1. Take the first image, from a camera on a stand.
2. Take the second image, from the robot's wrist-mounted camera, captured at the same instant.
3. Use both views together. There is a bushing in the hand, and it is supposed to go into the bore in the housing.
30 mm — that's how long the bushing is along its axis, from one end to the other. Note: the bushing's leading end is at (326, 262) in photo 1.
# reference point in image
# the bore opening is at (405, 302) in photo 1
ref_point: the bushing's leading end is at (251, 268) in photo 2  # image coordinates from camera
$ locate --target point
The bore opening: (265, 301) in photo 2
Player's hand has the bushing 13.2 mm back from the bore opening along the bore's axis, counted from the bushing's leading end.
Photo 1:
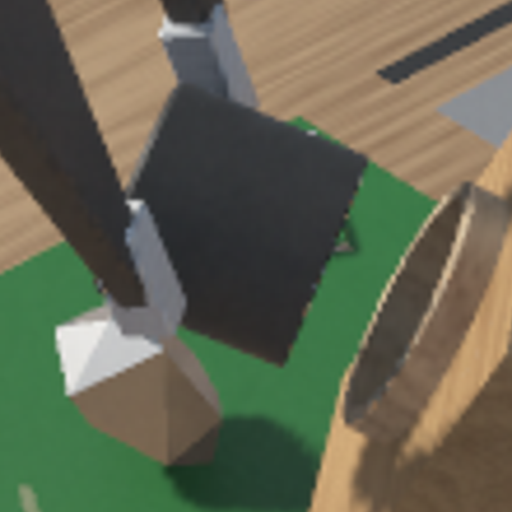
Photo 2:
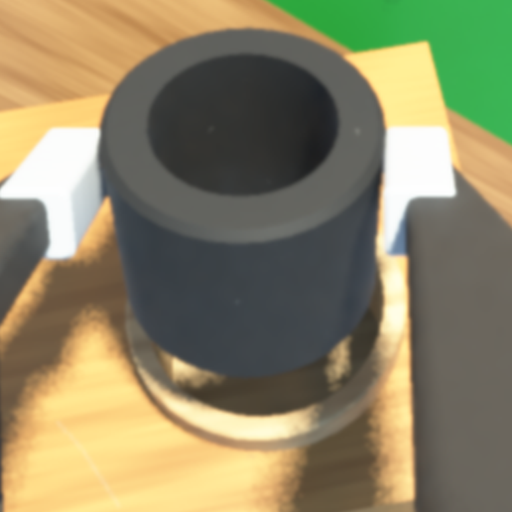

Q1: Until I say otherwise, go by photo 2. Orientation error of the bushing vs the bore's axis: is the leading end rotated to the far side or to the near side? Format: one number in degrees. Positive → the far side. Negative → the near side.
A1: -9
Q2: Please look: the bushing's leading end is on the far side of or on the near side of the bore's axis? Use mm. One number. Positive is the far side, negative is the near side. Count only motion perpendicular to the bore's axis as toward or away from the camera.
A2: -0.6
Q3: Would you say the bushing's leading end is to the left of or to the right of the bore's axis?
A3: Left
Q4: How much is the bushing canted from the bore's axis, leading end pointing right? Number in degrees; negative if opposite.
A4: -6
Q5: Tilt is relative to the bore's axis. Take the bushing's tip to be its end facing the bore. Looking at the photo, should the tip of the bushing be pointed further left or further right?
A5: It should be pointed further right.
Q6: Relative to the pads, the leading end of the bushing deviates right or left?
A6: Left
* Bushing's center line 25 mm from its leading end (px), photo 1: (166, 196)
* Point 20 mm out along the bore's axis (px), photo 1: (284, 241)
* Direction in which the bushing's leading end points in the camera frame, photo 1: [0.92, 0.38, 0.11]
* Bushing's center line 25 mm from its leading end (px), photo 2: (245, 147)
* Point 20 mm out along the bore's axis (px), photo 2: (251, 240)
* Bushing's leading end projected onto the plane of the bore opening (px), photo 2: (261, 306)
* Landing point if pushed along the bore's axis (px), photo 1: (407, 302)
